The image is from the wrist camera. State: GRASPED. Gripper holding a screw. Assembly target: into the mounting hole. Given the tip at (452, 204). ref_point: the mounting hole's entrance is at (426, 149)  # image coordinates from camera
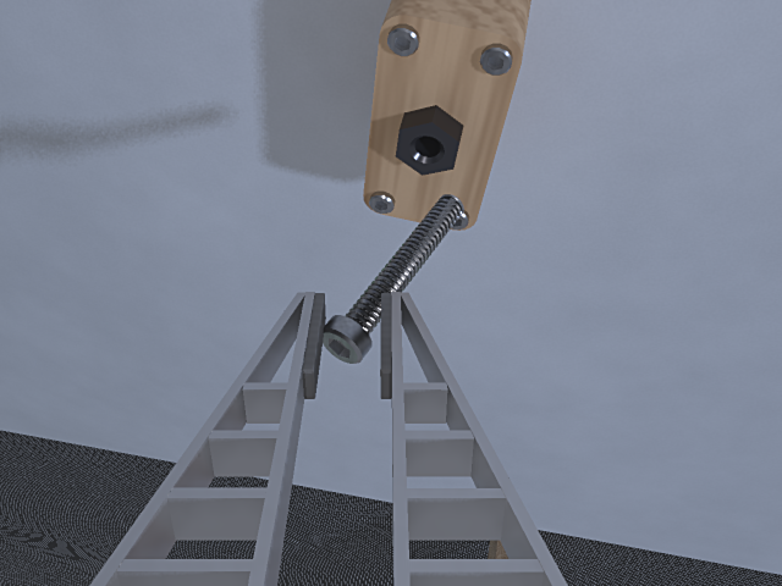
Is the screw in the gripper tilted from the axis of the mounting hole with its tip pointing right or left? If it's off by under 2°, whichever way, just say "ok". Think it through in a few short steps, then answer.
Tip at (452, 204)
30 mm back along its center line: (376, 300)
If it were straight, that would be at (429, 315)
The difference has a component of 54.6 px left
At about 5.28 px/mm, that's 54.6 / 5.28 = 10.3 mm
Its rear end leans asin(10.3 / 30) = 20° that way, so its tip points right
=> Right

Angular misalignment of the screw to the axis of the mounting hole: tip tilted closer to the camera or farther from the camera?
Closer

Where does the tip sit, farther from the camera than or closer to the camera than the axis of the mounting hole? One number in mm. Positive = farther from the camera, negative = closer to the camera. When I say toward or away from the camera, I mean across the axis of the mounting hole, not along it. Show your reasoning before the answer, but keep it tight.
Tip at (452, 204), mounting hole at (426, 149)
Gap along the axis ≈ 22.7 mm
Pushed straight in, it lands at (466, 135)
Its miss has a component of 22.8 px closer to the camera
Scale that way ≈ 3.34 px/mm
Offset = 22.8 / 3.34 = 6.8 mm
=> -6.8

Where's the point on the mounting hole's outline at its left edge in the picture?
(413, 147)

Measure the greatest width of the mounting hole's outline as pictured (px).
27

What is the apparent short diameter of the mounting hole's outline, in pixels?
20

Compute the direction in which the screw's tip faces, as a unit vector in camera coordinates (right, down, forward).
[0.53, -0.68, 0.51]

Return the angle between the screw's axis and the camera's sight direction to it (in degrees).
51
